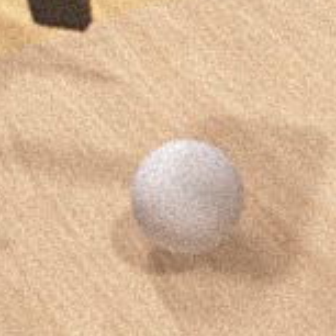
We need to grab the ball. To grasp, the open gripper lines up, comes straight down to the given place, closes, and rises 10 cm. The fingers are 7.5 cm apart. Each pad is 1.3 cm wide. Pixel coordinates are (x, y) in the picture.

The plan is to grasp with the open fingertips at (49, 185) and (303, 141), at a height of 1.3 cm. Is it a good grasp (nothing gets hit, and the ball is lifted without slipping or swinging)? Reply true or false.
false
